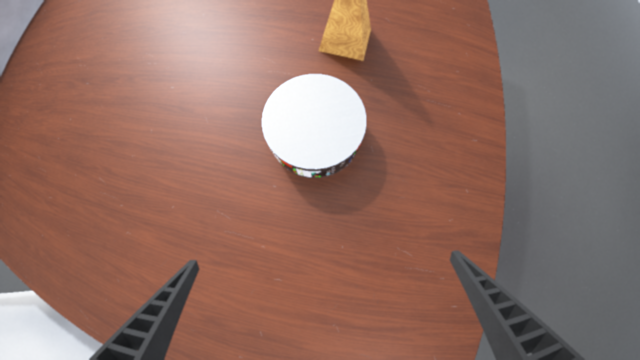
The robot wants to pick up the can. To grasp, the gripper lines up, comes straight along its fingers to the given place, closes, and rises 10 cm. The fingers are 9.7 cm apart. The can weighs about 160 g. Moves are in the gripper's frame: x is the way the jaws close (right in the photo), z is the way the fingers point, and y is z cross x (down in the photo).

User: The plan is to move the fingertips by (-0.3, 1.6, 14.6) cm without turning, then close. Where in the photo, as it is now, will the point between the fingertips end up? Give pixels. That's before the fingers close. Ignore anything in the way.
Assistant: (317, 165)

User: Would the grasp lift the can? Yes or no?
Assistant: No
